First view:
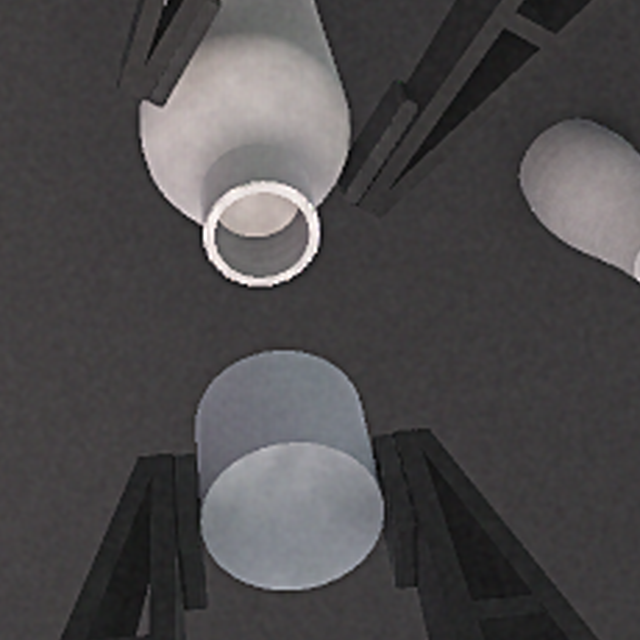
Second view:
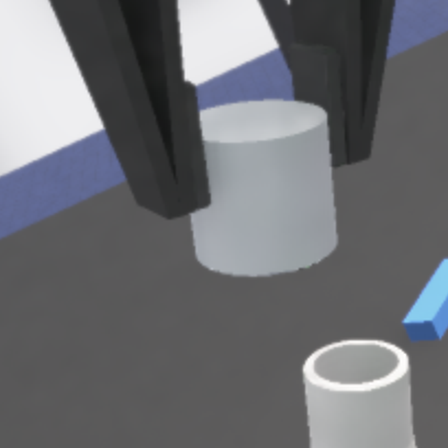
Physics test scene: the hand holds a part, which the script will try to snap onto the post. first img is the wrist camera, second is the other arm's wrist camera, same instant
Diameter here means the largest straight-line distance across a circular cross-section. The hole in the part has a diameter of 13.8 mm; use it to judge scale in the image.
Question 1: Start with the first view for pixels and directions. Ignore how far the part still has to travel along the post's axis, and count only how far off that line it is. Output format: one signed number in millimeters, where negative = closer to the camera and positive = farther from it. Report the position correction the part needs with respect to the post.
-17.2
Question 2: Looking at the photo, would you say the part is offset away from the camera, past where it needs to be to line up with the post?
Yes
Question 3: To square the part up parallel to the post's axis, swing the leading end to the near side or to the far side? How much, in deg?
0°
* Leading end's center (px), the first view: (279, 420)
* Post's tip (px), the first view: (262, 235)
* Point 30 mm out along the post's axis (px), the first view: (285, 388)
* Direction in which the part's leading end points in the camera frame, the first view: [-0.08, -0.45, 0.89]
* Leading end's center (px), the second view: (267, 248)
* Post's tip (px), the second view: (356, 363)
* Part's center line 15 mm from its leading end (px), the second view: (254, 134)
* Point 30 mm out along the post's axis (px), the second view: (336, 119)
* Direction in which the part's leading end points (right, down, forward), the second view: [0.05, 0.90, 0.43]
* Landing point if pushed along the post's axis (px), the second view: (275, 319)
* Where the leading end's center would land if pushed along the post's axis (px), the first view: (272, 369)
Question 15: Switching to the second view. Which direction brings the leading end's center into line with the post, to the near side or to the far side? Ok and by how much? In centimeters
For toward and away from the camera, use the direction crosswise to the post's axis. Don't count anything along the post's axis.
Near side, 1.43 cm
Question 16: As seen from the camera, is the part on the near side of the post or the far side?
far
